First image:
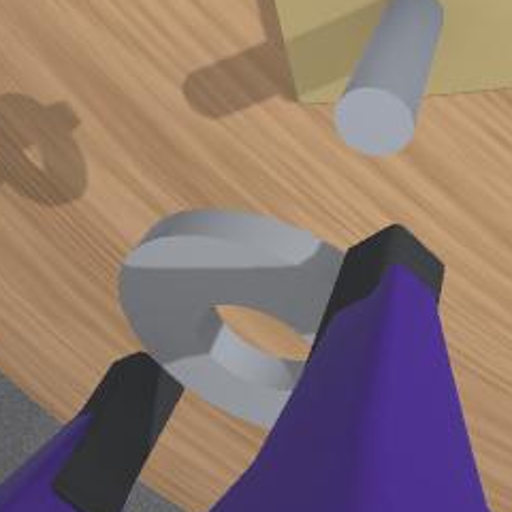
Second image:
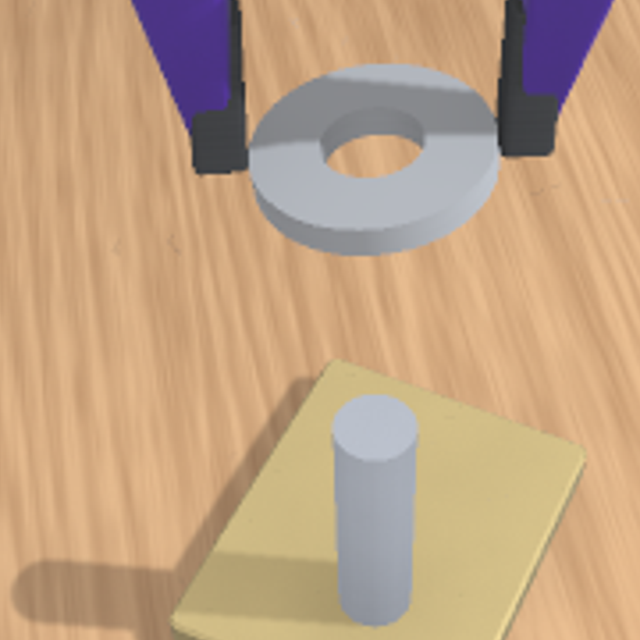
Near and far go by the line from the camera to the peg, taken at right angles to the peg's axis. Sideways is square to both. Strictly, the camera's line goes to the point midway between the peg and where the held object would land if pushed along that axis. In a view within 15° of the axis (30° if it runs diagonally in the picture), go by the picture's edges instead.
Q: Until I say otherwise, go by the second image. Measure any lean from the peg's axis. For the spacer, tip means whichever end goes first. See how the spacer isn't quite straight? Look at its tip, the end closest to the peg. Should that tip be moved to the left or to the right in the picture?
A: Left
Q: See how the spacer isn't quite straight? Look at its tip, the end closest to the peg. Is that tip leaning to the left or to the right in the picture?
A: Right
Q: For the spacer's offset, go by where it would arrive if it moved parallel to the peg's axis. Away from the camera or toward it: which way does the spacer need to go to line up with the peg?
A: toward
